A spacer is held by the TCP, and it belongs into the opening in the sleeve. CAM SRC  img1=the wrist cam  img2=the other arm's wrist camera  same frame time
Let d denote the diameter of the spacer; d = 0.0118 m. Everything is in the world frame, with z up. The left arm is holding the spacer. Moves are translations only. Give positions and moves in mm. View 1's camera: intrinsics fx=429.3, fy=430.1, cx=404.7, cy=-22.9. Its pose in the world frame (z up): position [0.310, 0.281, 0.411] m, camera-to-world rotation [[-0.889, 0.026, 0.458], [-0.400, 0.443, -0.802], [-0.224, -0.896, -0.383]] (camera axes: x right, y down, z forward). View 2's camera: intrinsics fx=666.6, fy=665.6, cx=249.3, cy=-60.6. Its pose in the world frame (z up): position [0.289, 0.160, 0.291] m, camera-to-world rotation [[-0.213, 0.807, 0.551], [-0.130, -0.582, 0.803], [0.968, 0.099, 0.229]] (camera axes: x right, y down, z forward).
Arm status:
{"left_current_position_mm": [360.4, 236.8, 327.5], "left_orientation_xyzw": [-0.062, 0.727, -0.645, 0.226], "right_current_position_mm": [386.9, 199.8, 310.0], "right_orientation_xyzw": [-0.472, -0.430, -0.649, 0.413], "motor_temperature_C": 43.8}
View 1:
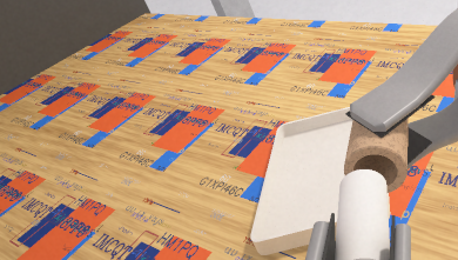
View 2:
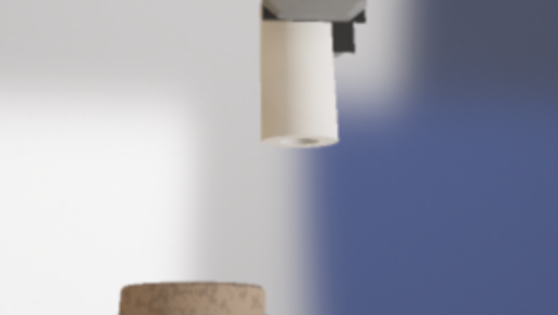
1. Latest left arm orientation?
[-0.062, 0.727, -0.645, 0.226]
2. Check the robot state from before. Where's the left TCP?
[360.4, 236.8, 327.5]
